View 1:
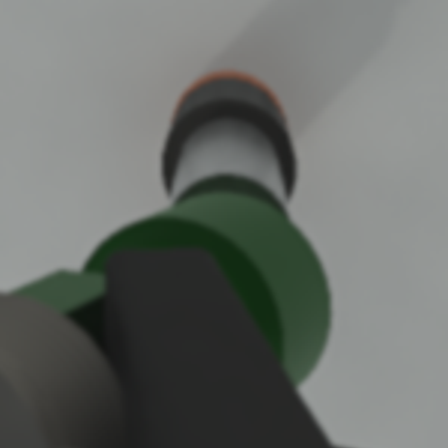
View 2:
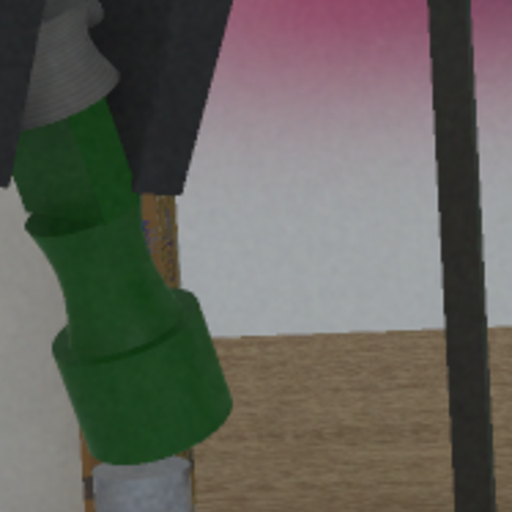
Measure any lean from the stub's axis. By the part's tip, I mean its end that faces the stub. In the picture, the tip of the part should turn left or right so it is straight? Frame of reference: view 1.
left
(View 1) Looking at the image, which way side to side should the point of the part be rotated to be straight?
Left
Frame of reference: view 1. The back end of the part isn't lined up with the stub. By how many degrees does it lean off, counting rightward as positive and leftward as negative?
-19.1°
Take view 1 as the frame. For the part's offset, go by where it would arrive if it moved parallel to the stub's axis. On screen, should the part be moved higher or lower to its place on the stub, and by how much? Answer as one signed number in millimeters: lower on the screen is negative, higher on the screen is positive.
+3.8 mm
